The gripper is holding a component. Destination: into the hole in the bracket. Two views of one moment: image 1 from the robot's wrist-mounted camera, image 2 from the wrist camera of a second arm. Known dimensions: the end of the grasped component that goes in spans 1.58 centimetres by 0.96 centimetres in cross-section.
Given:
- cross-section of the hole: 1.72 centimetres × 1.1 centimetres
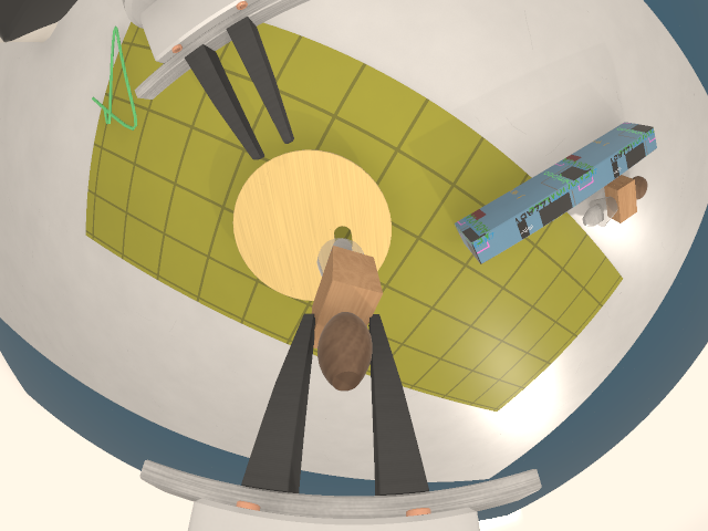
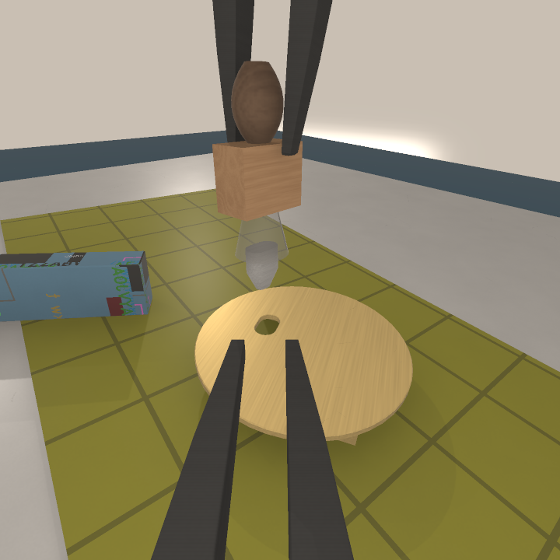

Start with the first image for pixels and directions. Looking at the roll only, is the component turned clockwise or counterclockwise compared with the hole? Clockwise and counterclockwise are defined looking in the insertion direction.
Clockwise
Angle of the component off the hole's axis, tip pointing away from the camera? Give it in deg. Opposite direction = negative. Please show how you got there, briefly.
Tip at (340, 245)
50 mm back along its center line: (342, 301)
If it were straight, that would be at (332, 298)
The difference has a component of 2.5 px away from the camera
At about 2.17 px/mm, that's 2.5 / 2.17 = 1.2 mm
Its tail end leans asin(1.2 / 50) = 1° that way, so its tip points toward the camera
Answer: -1
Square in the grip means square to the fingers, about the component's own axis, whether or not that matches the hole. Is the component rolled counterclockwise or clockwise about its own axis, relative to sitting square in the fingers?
Clockwise
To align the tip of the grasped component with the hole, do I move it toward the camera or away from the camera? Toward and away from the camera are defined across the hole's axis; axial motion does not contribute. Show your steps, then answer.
The first image: tip at (340, 245), hole at (343, 239)
The second image: tip at (262, 286), hole at (267, 324)
Let g be the gap along the axis, d the offset away from the first image's camera, and s the offset to the right in the first image
s ≈ -1.4 mm
In the first image it looks 3.5 mm out along the axis: 0.38 g + 0.92 d + 0.01 s = 3.5
In the second image it looks 17.1 mm out along the axis: 0.79 g + 0.52 d + 0.33 s = 17.1
Solving: g = 27.1 mm, d = -7.4 mm
Answer: Away
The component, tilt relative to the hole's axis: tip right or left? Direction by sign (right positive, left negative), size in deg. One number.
-4
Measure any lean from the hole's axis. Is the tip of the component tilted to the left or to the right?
The tip is tilted to the left.
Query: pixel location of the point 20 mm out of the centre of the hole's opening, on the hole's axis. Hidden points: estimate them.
(341, 252)
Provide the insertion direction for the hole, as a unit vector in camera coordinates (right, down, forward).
[0.01, -0.46, 0.89]
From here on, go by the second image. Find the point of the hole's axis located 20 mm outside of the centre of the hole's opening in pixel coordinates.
(268, 291)
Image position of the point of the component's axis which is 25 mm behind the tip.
(261, 235)
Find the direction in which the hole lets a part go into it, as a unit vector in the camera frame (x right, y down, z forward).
[-0.05, 0.86, 0.51]
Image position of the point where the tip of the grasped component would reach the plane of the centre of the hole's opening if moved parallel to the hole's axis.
(261, 332)
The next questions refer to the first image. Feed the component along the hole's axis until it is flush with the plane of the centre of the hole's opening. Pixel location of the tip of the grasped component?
(342, 227)
